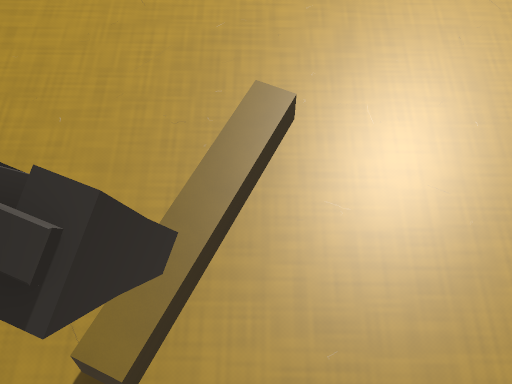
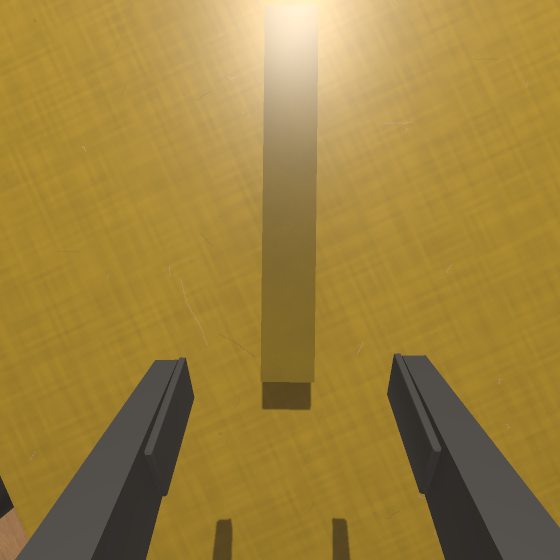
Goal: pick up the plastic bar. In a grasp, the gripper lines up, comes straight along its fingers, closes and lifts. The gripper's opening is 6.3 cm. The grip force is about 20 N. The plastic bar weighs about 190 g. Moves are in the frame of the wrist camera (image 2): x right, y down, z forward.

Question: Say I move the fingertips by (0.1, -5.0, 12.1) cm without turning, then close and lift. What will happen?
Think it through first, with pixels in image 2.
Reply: Open fingertips: (239, 251) and (334, 249)
Their height above the table: 1.1 cm
Way in: clear.
The fingers overlap it by 2.4 cm from their tips.
Width at the pads: 3.3 cm
Once gripped, the pads press on it head-on.
Weight: about 190 g
Center of mass: (289, 198)
The pads can hold that.
Answer: It's held firmly, and lifts cleanly.

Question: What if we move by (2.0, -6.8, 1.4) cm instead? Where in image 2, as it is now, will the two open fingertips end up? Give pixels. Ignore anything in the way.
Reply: (256, 176) and (433, 171)
